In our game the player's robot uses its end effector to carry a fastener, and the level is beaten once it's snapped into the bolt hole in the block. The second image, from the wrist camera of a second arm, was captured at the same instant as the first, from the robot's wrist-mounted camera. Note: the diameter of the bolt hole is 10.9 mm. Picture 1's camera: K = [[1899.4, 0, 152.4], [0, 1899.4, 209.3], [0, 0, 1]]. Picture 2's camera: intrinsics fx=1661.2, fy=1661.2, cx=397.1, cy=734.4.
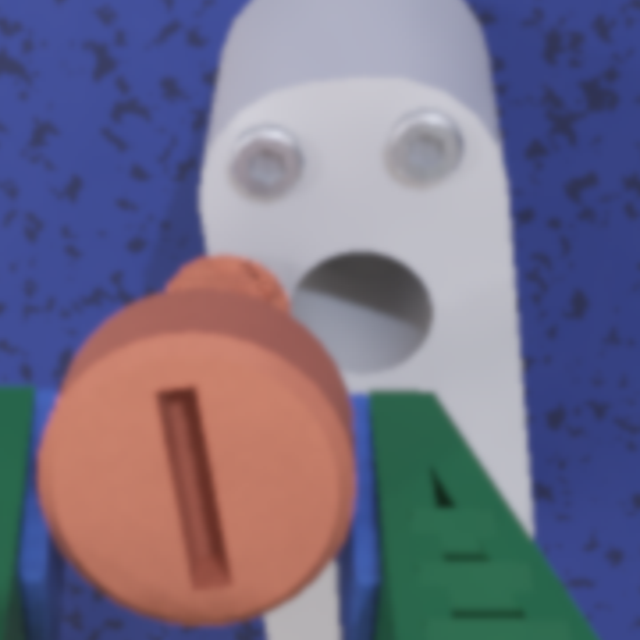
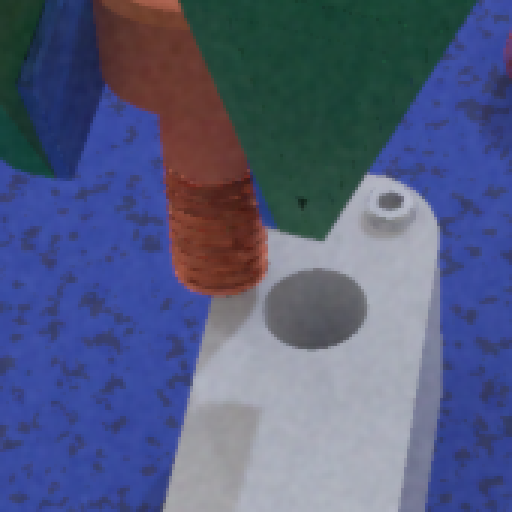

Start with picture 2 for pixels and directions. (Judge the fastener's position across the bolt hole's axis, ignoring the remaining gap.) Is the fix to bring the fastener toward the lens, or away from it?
Toward the lens, 4.9 mm.

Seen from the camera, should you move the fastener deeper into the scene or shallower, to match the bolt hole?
Shallower
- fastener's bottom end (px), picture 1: [225, 314]
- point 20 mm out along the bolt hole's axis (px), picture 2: [297, 159]
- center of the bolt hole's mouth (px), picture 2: [315, 308]
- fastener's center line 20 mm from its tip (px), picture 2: [207, 89]
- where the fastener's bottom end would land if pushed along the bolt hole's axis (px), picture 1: [227, 298]

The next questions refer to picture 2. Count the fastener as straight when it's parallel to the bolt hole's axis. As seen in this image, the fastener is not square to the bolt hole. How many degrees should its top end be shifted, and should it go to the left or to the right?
4.8 degrees, to the left
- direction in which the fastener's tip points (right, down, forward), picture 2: [-0.02, 0.62, 0.78]
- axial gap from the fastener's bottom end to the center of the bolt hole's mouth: 2.4 mm
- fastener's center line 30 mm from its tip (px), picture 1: [197, 475]
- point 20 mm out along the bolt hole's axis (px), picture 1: [360, 464]

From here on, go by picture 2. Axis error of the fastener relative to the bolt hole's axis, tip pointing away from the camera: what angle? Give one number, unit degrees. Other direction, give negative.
-10.3

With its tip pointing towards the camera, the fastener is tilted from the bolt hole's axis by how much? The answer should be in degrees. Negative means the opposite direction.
10.3

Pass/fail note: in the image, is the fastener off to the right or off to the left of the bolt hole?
Off to the left

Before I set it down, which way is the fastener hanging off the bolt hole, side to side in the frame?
Left
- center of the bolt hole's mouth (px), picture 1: [361, 313]
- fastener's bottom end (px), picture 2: [221, 269]
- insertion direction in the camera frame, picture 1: [0.10, -0.46, 0.88]
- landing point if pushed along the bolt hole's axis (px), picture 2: [224, 285]
